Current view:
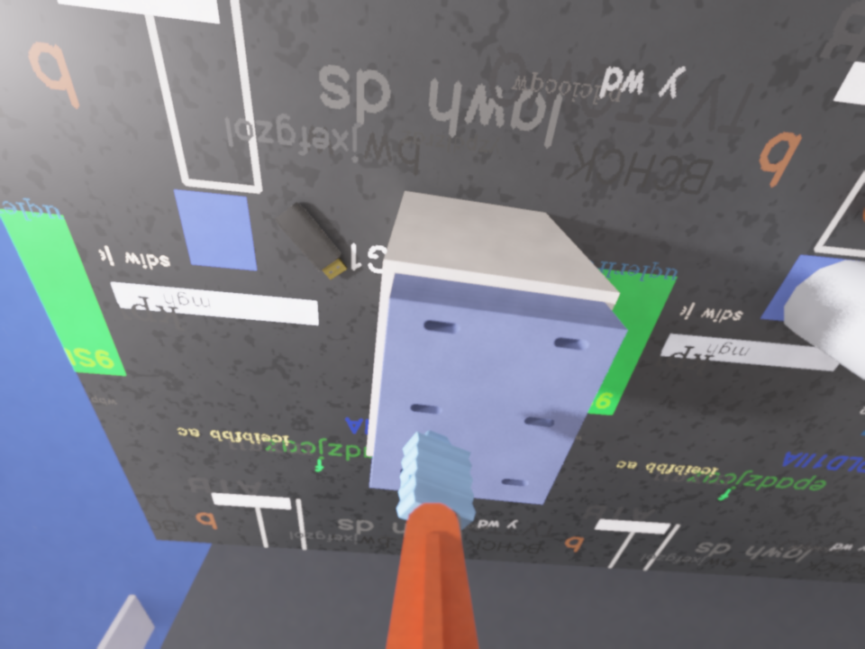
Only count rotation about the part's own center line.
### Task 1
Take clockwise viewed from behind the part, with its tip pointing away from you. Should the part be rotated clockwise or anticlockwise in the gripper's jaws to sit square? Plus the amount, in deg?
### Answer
29° anticlockwise
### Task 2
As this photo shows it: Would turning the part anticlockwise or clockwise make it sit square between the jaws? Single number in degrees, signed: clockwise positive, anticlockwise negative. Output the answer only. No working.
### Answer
-29
